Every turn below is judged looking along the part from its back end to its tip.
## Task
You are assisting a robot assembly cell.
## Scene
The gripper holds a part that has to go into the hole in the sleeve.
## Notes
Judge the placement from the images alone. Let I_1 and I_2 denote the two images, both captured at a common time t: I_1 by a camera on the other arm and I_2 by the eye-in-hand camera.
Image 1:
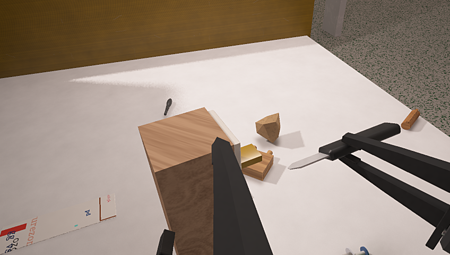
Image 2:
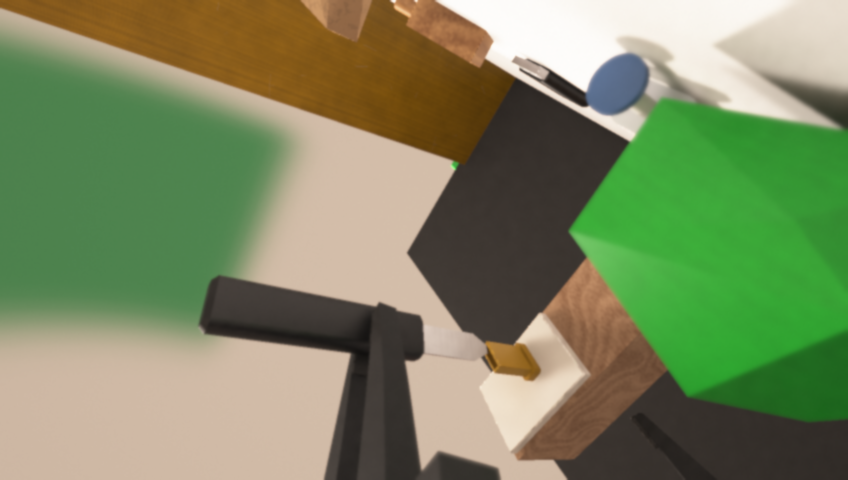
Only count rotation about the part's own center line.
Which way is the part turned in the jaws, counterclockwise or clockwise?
Clockwise
